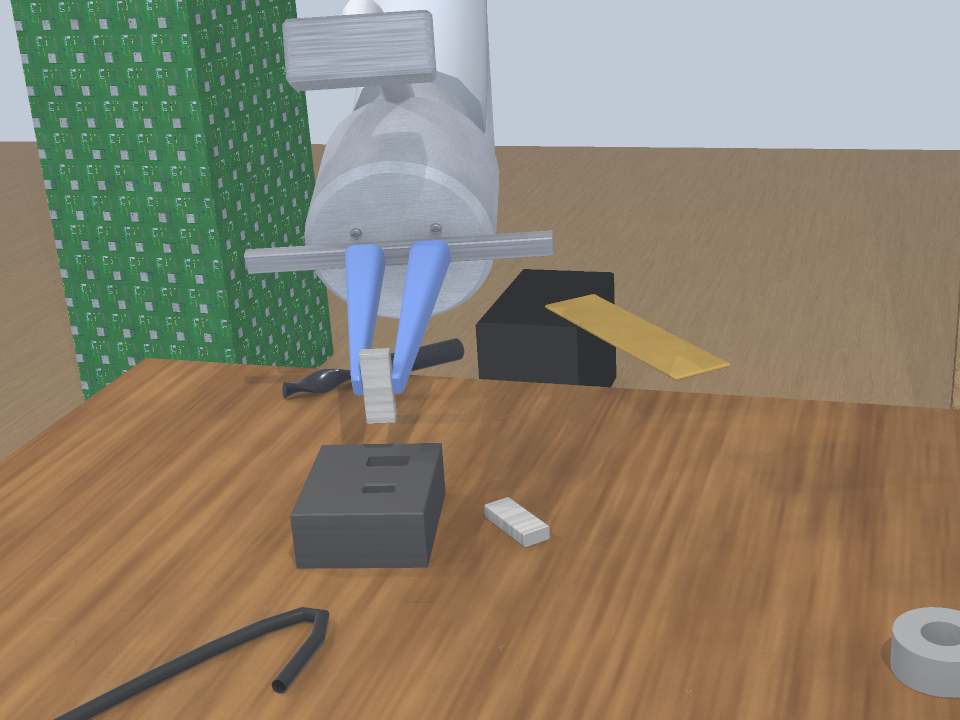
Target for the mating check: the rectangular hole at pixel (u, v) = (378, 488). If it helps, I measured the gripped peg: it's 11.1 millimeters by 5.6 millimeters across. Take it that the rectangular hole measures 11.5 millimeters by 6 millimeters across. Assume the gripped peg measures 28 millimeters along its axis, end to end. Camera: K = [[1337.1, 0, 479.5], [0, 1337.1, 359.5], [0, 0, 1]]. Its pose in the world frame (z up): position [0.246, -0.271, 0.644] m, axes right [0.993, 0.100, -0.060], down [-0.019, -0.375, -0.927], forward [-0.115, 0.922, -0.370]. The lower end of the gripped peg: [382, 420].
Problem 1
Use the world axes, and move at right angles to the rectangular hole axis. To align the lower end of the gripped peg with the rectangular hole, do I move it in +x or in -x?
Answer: +x
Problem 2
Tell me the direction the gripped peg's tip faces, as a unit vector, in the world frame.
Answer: [0.01, 0.00, -1.00]
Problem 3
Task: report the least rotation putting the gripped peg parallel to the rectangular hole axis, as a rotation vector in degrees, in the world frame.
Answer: [0, 1, 0]
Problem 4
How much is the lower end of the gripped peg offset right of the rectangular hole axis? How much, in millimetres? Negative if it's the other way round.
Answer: 3.6
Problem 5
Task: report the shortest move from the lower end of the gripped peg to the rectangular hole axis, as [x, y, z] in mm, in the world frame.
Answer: [2.5, -28.6, 0.0]
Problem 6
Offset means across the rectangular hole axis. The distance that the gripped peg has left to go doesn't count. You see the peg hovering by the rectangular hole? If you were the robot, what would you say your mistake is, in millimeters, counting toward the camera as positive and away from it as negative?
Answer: -28.5 mm
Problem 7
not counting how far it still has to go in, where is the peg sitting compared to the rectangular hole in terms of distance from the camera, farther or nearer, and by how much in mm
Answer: farther, 28.5 mm
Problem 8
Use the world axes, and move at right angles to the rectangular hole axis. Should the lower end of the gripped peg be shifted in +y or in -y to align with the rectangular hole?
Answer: -y
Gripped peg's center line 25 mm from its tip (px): [375, 359]
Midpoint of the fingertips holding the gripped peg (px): [377, 386]
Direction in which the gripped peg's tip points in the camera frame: [0.07, 0.93, 0.37]
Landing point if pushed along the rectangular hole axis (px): [385, 453]
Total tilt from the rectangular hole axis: 1°
